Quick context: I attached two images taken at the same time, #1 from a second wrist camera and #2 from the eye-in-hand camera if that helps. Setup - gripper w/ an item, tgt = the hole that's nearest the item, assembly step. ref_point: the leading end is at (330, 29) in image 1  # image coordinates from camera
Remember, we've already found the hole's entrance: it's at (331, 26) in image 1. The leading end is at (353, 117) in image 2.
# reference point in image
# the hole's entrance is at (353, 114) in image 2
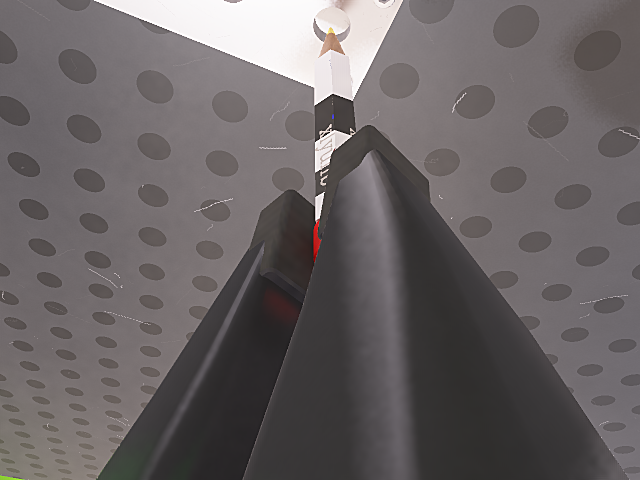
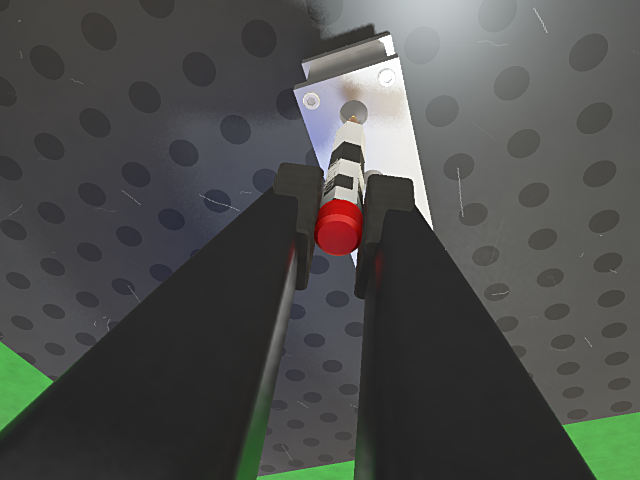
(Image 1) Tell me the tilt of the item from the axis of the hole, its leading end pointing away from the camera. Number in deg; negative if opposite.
0.0
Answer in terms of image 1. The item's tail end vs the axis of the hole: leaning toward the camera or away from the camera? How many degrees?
0.0 degrees
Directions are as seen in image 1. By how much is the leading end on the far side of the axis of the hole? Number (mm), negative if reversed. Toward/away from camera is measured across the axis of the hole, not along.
0
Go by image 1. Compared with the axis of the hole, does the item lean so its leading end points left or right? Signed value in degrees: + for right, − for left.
-5.8
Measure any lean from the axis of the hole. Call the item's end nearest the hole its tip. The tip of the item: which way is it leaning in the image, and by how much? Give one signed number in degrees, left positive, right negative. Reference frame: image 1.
5.8°
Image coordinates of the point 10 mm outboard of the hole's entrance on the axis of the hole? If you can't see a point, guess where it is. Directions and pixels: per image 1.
(329, 42)
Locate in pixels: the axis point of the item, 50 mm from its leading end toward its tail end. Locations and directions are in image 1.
(336, 132)
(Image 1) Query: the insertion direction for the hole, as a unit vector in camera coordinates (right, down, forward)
[0.10, -0.73, 0.67]
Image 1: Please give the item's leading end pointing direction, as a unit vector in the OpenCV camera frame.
[0.00, -0.75, 0.67]
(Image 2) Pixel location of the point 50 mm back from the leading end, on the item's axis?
(346, 167)
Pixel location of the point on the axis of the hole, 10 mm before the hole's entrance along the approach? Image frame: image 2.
(354, 124)
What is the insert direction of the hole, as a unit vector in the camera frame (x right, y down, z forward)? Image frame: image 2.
[0.05, -0.60, 0.80]
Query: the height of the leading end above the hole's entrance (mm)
2 mm
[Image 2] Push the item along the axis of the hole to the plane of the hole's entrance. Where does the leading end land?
(353, 114)
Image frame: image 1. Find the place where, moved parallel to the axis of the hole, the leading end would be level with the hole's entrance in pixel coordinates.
(331, 25)
